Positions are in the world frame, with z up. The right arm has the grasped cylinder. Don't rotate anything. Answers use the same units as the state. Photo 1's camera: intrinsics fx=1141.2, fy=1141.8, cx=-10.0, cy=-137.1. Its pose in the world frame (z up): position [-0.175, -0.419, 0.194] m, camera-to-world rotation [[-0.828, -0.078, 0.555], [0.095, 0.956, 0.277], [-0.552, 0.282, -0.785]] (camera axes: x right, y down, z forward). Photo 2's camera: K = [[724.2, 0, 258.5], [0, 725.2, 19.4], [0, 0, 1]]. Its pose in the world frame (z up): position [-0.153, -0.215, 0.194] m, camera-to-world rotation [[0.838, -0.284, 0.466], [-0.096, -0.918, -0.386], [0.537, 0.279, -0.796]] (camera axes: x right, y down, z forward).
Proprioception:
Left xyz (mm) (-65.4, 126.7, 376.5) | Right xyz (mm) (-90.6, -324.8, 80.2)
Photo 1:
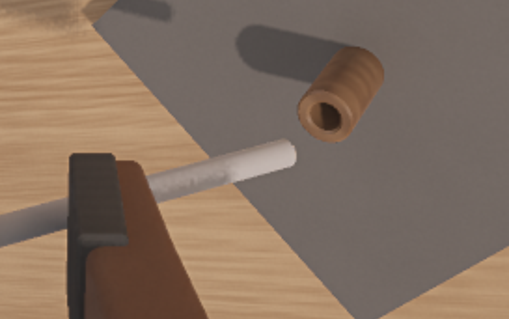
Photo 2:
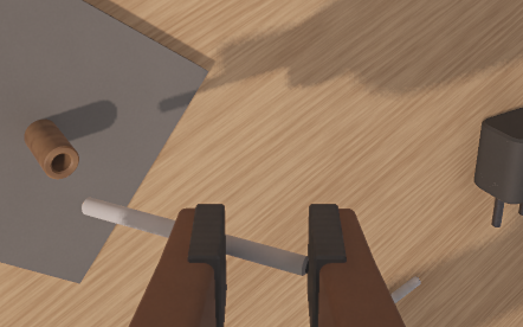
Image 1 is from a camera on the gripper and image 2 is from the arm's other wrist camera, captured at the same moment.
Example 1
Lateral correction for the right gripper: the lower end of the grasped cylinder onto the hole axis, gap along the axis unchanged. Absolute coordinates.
(-90.2, -321.7, 80.2)
